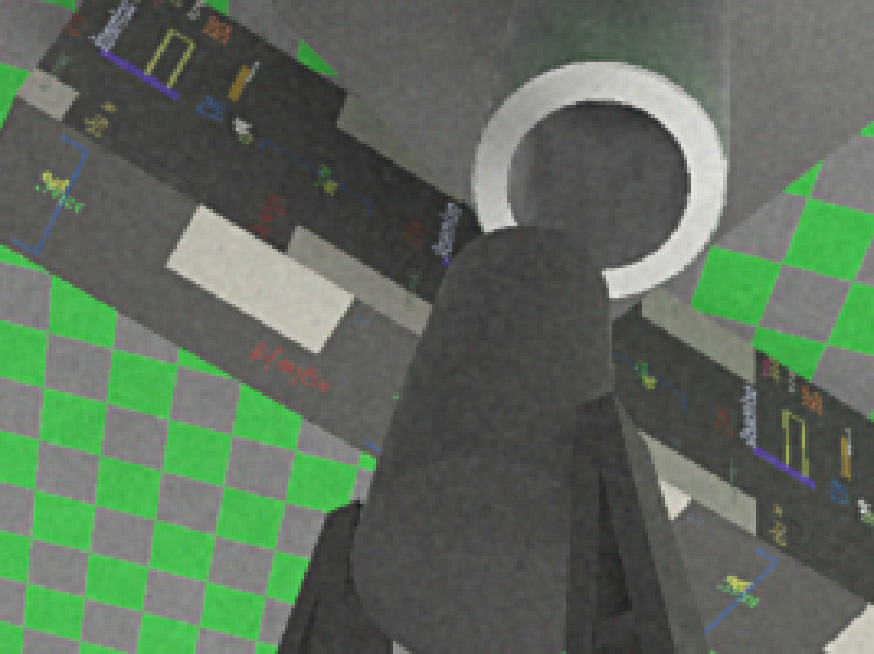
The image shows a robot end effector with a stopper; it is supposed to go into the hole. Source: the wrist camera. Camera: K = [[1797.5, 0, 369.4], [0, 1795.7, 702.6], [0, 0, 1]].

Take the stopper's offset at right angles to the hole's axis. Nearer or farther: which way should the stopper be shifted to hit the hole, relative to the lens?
Farther
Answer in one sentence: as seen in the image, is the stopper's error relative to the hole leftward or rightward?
Its error is leftward.
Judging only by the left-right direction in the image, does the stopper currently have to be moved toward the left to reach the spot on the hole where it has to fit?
No
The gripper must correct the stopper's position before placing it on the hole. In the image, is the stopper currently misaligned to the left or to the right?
To the left
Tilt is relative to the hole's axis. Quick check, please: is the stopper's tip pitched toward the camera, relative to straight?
No
